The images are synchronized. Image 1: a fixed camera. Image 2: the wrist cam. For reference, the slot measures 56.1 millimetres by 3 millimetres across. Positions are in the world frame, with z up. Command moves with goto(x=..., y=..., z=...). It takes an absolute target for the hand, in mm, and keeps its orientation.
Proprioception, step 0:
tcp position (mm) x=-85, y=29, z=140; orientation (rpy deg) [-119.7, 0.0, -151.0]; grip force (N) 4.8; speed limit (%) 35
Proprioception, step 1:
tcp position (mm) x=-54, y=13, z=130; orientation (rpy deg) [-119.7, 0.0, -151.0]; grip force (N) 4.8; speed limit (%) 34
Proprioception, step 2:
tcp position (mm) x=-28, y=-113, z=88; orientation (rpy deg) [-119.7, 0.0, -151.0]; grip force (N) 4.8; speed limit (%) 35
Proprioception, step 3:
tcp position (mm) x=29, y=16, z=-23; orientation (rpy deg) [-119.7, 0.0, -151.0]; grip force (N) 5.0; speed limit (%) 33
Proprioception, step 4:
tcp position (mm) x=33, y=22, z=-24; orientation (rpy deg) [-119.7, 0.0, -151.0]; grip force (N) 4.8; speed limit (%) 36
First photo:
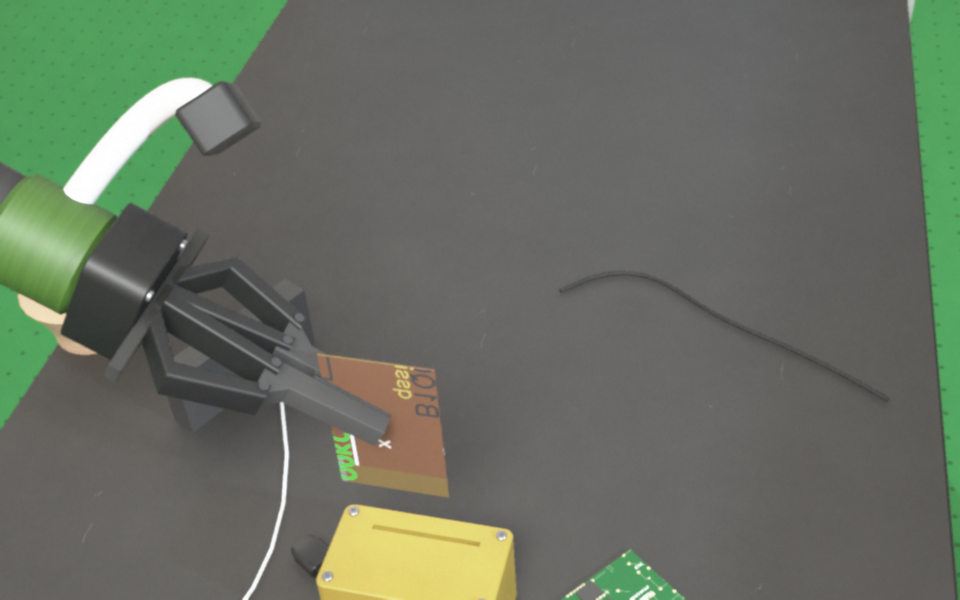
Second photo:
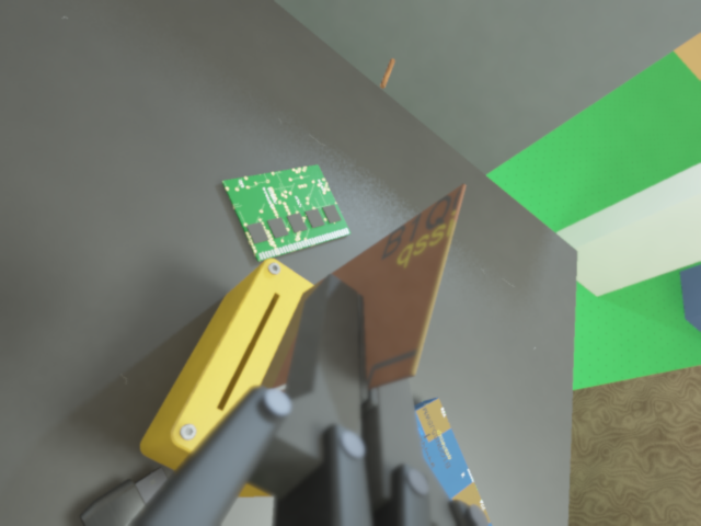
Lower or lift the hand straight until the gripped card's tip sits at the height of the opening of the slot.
goto(x=33, y=22, z=-58)
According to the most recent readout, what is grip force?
4.8 N
